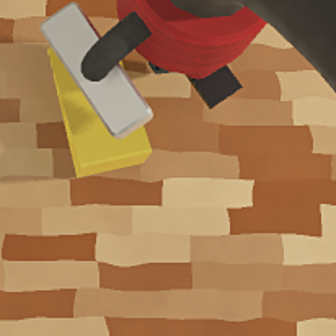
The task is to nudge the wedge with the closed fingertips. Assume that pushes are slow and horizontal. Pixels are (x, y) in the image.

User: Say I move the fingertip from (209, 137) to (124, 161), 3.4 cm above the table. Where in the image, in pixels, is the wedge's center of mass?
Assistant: (101, 120)

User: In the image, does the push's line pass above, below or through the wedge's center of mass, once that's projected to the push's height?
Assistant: Below it

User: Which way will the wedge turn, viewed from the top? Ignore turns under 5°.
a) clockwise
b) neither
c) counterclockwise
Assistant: a
